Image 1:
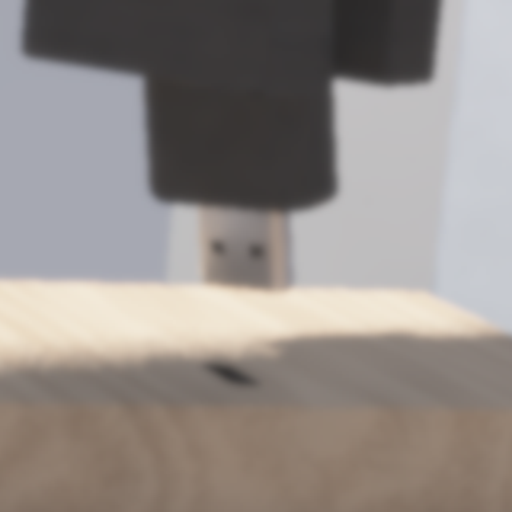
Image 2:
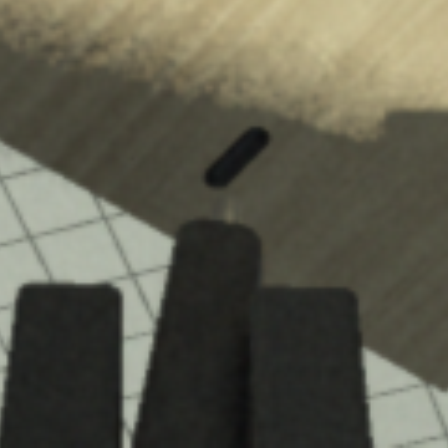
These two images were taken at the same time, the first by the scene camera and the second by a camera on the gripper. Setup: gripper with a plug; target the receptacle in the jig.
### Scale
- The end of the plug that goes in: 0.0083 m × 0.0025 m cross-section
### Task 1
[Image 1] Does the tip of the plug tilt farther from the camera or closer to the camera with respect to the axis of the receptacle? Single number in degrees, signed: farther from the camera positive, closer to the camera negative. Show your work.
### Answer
If it were straight, the plug would be seen about 80° from end-on
It's seen about 76° from end-on
Its rear end leans 80 - 76 = 4° closer to the camera, so its tip points farther from the camera
Final answer: 4
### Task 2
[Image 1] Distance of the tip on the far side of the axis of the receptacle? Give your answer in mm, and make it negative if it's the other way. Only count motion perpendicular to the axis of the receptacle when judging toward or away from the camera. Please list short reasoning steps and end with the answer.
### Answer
Image 1: tip at (247, 286), receptacle at (231, 374)
Image 2: tip at (228, 231), receptacle at (236, 158)
Let g be the gap along the axis, d the offset away from image 1's camera, and s the offset to the right in image 1
s ≈ 0.6 mm
In image 1 it looks 7.0 mm out along the axis: 0.98 g + 0.2 d = 7.0
In image 2 it looks -0.9 mm across the axis (right is positive): 0.87 d + 0.49 s = -0.9
Solving: g = 7.4 mm, d = -1.4 mm
Final answer: -1.4
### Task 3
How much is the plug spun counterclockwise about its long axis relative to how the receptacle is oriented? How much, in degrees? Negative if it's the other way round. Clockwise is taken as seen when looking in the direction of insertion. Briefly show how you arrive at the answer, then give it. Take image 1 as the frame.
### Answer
Across its tip, its midline runs from (204, 282) to (291, 291)
Matched to the receptacle, that would run from (229, 276) to (267, 297)
So it's rolled about 36° counterclockwise
Final answer: 36
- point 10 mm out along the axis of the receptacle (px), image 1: (243, 251)
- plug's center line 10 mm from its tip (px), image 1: (241, 162)
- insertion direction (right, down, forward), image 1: [-0.09, 0.97, 0.23]
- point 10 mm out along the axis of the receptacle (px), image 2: (238, 243)
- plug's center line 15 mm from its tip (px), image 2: (205, 365)
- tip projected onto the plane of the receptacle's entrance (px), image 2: (227, 168)
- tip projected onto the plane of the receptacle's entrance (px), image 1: (238, 378)
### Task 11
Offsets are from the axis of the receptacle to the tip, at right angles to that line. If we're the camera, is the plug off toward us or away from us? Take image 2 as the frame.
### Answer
away from us
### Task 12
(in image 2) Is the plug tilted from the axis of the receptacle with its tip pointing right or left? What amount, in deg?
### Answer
7 degrees right
